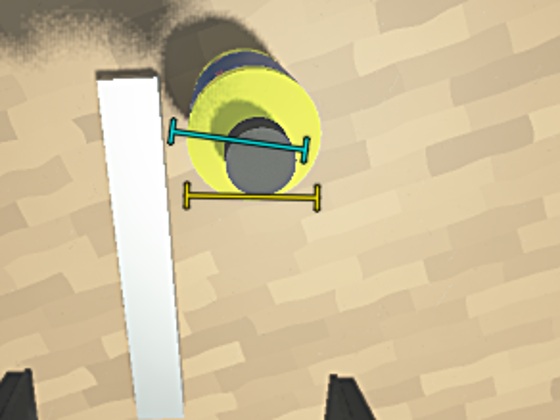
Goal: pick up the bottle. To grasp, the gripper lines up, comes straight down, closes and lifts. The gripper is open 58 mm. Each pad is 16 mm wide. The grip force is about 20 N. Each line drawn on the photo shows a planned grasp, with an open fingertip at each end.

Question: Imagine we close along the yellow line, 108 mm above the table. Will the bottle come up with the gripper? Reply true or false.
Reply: false
